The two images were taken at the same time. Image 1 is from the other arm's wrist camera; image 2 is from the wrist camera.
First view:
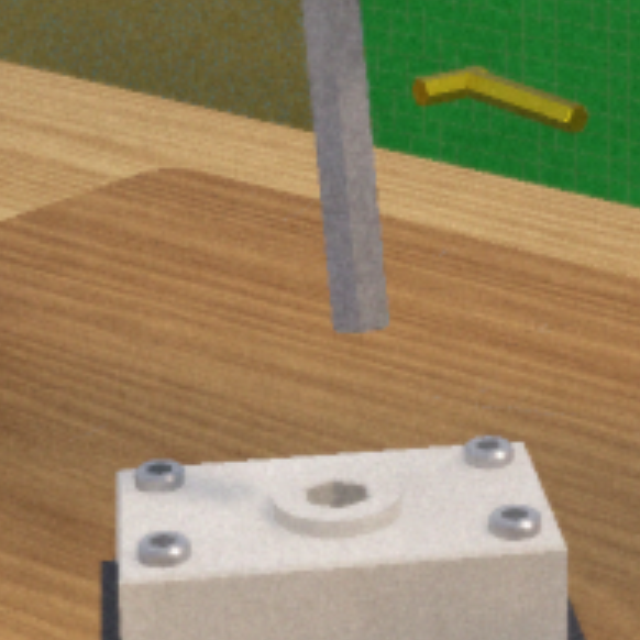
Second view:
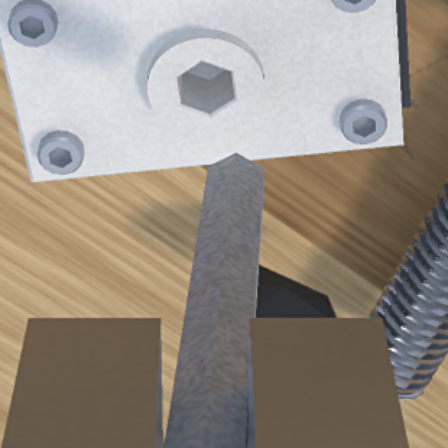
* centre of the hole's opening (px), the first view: (336, 492)
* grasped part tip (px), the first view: (361, 327)
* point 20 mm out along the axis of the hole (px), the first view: (332, 341)
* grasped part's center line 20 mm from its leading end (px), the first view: (346, 165)
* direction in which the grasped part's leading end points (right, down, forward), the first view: [0.09, 0.99, 0.09]
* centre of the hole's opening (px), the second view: (205, 89)
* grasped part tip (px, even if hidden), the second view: (235, 180)
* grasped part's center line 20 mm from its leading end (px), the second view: (226, 262)
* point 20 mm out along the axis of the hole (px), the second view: (206, 175)
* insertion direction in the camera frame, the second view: [0.00, -0.51, 0.86]
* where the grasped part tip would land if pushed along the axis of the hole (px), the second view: (232, 86)
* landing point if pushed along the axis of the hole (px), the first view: (366, 490)

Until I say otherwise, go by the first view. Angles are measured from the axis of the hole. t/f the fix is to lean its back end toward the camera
true

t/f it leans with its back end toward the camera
false

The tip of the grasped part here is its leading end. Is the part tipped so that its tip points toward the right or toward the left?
Its tip points toward the right.

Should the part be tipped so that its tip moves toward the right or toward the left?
Its tip should move toward the left.

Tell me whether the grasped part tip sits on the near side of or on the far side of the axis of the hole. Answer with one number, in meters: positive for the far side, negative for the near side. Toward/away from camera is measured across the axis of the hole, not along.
0.000

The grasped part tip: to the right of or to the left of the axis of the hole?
right

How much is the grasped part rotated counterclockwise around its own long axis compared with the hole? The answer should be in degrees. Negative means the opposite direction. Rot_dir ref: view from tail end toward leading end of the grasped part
-7

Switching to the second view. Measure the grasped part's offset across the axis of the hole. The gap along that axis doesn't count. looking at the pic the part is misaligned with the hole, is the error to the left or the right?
to the right

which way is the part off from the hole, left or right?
right
